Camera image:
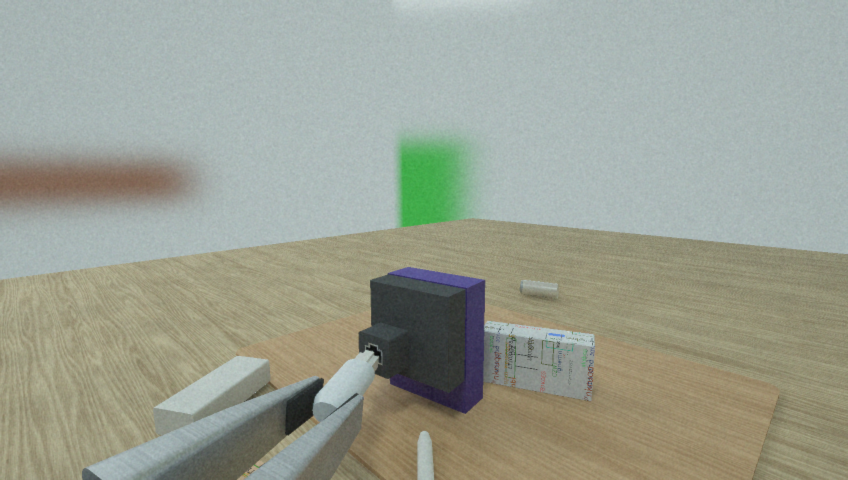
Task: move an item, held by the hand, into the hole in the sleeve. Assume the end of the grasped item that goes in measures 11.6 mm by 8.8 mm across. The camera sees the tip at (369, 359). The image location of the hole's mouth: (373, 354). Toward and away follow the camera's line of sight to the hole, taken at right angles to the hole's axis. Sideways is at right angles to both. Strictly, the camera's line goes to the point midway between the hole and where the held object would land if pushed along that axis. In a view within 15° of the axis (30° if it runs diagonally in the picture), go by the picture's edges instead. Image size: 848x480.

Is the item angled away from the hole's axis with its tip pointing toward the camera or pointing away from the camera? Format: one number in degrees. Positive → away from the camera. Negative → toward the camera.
20
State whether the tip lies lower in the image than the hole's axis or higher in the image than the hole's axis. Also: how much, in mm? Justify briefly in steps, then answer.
Tip at (369, 359), hole at (373, 354)
Gap along the axis ≈ 3.9 mm
Pushed straight in, it lands at (373, 357)
Its miss has a component of 2.0 px down in the image
Scale that way ≈ 1.74 px/mm
Offset = 2.0 / 1.74 = 1.1 mm
Answer: 1.1 mm lower
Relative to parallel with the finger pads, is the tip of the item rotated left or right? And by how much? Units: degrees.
13° left
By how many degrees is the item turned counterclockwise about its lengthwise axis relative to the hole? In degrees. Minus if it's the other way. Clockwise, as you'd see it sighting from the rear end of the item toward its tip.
-8
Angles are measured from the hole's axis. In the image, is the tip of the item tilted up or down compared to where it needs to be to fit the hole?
up
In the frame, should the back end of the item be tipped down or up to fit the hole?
up
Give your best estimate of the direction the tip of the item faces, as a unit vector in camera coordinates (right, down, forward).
[0.22, -0.16, 0.96]
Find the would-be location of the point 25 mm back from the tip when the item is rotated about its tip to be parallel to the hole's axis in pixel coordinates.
(335, 376)
